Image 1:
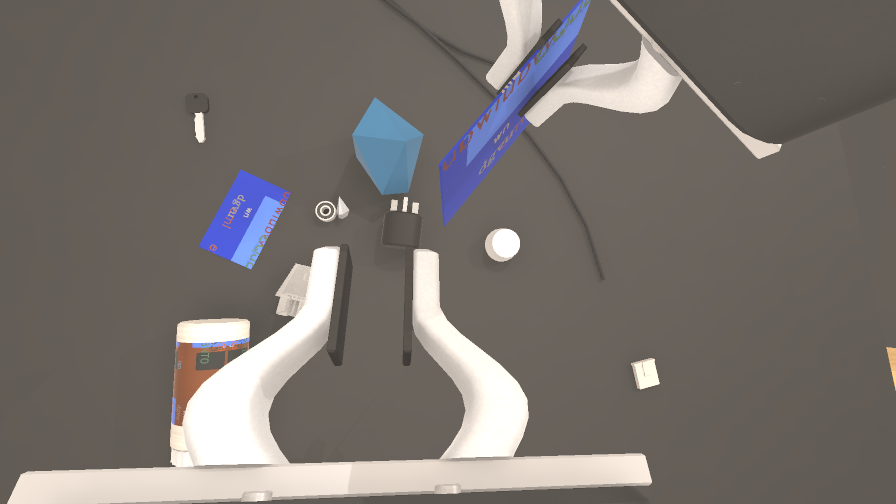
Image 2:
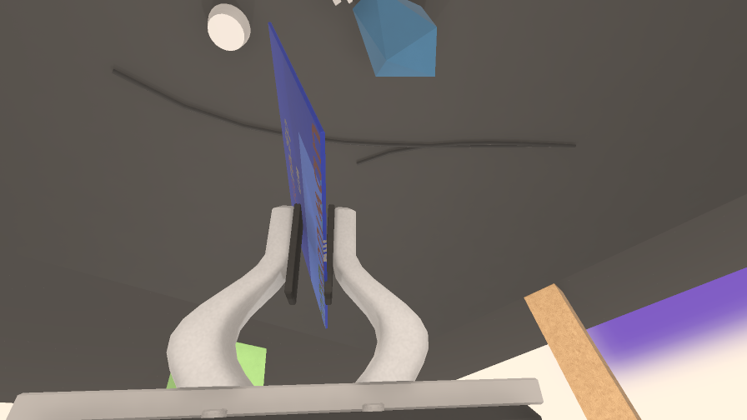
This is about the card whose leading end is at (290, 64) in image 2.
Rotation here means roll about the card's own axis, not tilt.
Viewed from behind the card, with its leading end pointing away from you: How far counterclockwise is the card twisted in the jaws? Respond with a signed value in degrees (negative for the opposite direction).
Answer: -19
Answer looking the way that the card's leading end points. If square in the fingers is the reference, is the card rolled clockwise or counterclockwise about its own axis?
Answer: clockwise
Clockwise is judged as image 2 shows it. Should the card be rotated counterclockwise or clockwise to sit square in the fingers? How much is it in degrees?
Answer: clockwise, 19 degrees
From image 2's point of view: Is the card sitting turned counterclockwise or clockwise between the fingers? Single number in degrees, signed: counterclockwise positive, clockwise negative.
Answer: 19
